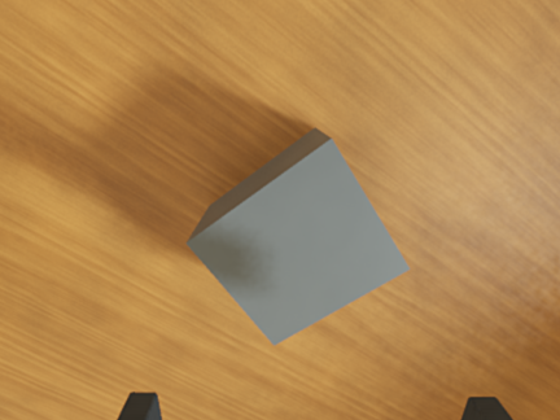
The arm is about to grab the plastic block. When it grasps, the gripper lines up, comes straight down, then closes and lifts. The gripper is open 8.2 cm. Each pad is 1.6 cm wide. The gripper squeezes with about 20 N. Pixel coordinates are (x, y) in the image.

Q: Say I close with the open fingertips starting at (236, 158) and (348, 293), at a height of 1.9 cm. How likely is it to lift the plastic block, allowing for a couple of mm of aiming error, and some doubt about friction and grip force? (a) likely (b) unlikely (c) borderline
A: a
